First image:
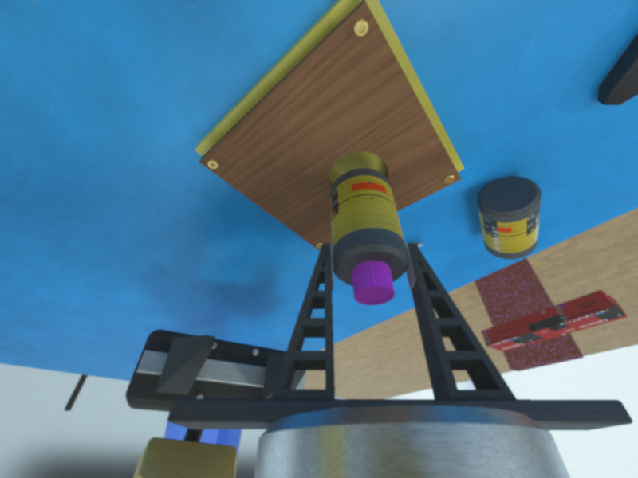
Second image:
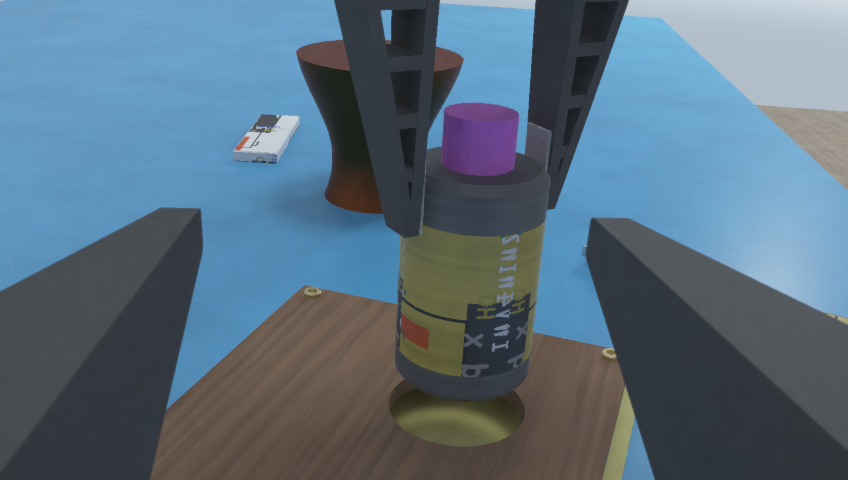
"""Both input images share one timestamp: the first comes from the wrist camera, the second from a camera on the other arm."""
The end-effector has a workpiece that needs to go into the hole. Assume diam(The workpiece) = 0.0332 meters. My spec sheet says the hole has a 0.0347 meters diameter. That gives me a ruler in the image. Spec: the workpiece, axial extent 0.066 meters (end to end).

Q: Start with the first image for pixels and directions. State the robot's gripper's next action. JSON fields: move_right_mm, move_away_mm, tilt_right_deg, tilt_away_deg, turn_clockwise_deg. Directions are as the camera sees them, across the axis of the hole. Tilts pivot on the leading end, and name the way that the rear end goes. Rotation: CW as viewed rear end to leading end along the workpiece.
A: {"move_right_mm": 0.0, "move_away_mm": -0.5, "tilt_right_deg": 0, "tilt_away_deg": 0, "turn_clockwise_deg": 0}
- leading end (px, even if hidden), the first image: (360, 190)
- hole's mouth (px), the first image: (358, 178)
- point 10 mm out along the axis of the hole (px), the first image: (359, 189)
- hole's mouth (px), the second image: (456, 405)
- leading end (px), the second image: (461, 369)
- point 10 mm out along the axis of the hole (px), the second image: (459, 371)
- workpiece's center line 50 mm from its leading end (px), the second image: (476, 178)
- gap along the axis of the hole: 1.08 cm
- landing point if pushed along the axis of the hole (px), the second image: (458, 405)
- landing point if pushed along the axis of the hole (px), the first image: (358, 178)
